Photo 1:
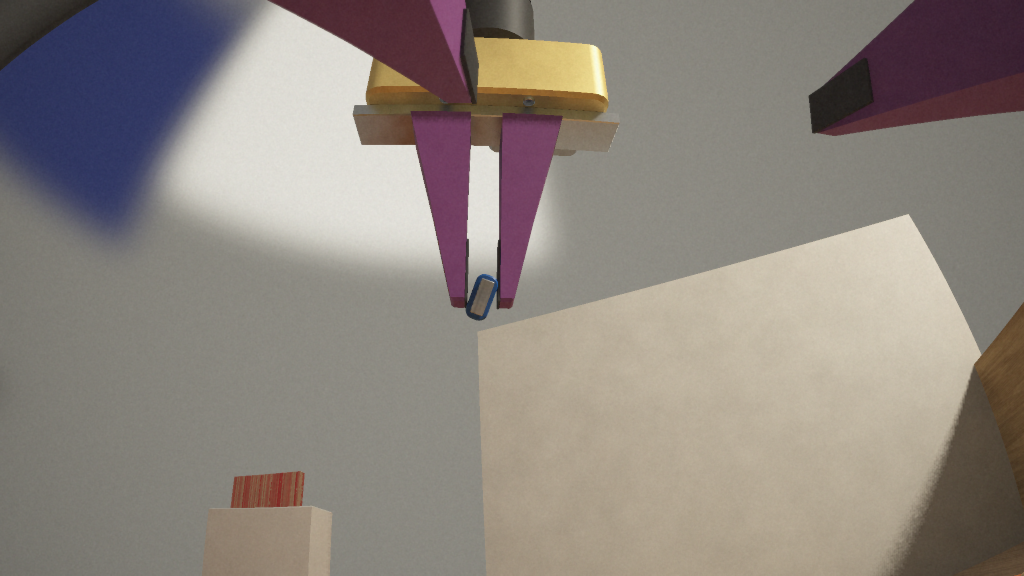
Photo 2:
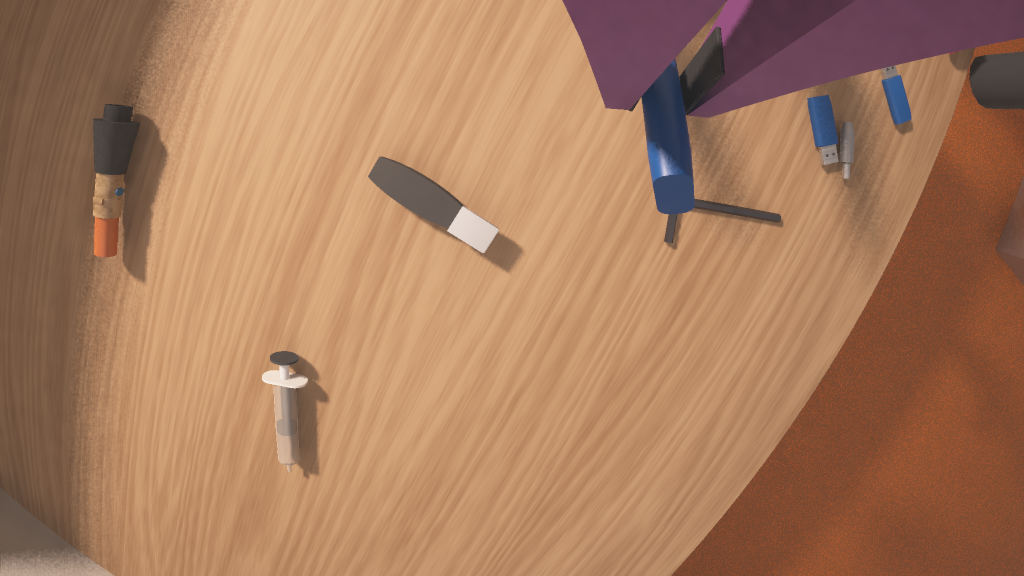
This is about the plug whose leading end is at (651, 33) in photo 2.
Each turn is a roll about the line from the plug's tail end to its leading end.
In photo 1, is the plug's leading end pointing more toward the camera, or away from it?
toward

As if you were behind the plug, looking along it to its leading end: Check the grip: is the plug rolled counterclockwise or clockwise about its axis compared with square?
counterclockwise

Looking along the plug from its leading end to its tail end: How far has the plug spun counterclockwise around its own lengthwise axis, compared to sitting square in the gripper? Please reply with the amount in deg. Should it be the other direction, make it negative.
-19

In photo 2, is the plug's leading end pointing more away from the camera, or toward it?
away
